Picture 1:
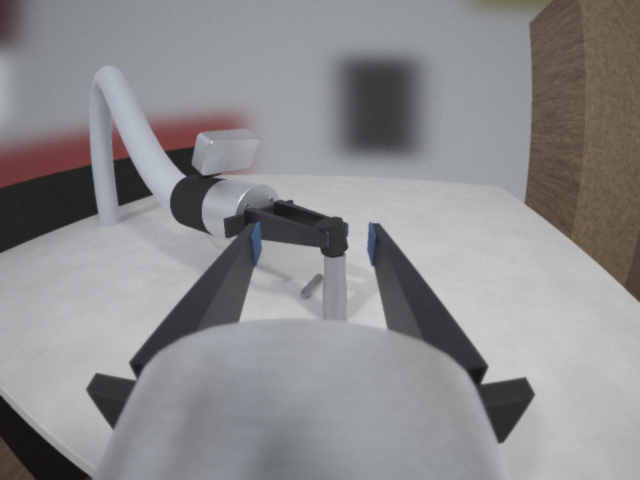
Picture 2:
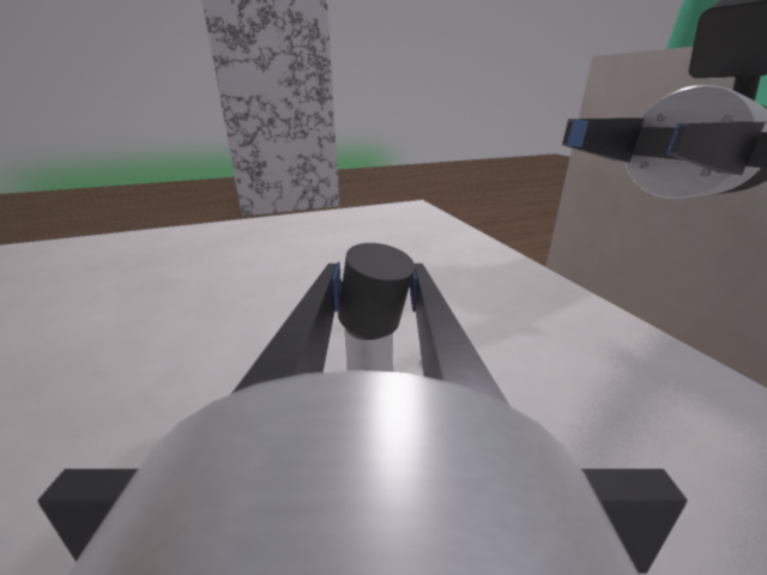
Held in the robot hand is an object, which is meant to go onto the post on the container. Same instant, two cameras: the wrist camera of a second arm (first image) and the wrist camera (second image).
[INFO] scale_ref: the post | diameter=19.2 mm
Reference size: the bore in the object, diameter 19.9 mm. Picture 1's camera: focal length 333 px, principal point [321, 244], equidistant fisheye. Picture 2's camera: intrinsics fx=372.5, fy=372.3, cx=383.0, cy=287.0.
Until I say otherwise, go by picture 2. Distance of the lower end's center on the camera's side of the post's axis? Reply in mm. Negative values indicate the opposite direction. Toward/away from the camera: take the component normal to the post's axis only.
0.1

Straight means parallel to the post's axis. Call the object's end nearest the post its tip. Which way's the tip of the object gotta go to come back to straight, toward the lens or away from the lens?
Toward

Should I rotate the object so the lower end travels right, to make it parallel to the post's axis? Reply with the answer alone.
Yes

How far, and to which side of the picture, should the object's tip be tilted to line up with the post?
11° to the right

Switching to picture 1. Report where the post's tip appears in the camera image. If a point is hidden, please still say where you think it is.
[334, 253]

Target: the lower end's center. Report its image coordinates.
[334, 249]

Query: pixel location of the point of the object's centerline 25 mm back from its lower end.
[328, 223]

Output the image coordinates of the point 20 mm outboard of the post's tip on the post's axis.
[334, 231]

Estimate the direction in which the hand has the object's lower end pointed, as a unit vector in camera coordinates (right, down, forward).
[0.22, 0.89, 0.41]

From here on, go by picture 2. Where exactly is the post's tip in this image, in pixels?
[368, 325]

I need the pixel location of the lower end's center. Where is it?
[368, 316]

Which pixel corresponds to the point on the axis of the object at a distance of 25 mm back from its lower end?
[380, 262]

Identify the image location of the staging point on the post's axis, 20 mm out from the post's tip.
[367, 279]

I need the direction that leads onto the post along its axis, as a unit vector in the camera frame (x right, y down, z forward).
[0.00, 0.88, 0.47]

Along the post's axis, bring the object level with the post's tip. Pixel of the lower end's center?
[368, 325]

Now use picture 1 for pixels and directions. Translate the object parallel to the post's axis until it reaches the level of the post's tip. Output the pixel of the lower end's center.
[334, 253]

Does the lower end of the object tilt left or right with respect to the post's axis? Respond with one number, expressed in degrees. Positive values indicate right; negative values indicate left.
12

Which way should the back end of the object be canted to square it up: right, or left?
It should be canted right.
